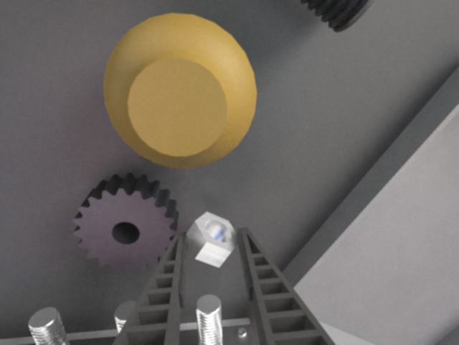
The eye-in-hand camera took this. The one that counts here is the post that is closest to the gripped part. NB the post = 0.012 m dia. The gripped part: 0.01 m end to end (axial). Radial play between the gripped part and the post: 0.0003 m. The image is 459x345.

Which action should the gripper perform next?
Swing the gripped part's back end 31 deg left and 7 deg to the far side, pivoting on its leading end. Shift the gripped part 1 mm left and 3 mm to the near side. Then guide it straight on.
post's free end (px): [208, 303]
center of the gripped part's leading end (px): [206, 246]
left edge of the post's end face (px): [196, 304]
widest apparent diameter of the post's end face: 25 px
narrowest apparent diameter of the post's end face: 20 px
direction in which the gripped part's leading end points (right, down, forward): [-0.51, 0.76, 0.40]
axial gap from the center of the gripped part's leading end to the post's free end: 30 mm
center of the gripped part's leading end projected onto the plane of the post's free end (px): [209, 298]
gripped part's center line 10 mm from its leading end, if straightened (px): [205, 227]
